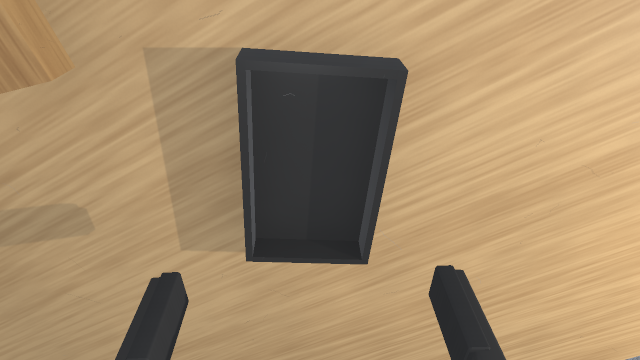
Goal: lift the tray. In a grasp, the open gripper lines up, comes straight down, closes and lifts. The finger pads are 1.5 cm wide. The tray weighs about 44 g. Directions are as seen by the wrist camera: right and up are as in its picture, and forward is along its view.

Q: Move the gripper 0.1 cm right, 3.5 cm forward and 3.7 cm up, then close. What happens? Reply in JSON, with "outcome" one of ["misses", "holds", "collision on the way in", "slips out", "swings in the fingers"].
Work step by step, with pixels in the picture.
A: Open fingertips: (212, 190) and (411, 187)
Their height above the table: 2.5 cm
Way in: clear.
Between the pads: nothing. They close 0.6 cm short of it.
Answer: {"outcome": "misses"}

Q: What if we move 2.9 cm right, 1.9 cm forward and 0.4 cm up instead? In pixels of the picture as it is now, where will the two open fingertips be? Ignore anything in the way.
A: (265, 264) and (481, 259)
